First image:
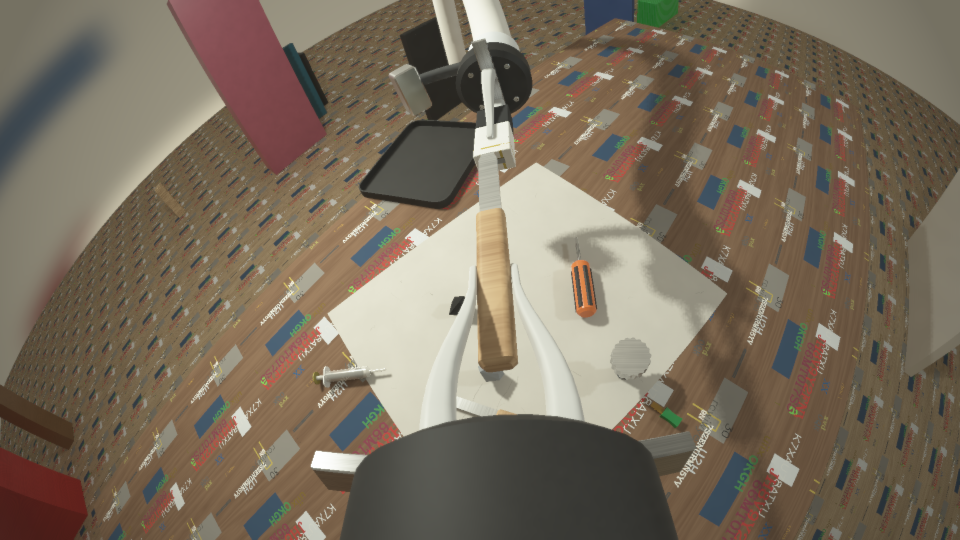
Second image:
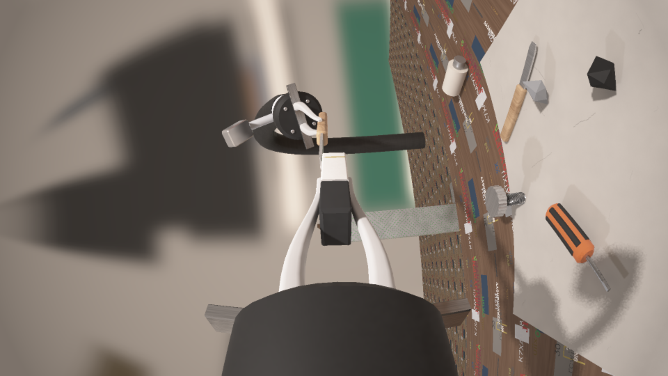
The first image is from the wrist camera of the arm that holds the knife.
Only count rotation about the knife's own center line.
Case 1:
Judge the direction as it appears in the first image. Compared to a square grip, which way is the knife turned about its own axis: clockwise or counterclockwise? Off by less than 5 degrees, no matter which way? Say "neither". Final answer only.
Counterclockwise
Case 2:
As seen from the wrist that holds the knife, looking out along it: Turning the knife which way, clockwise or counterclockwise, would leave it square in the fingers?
Clockwise
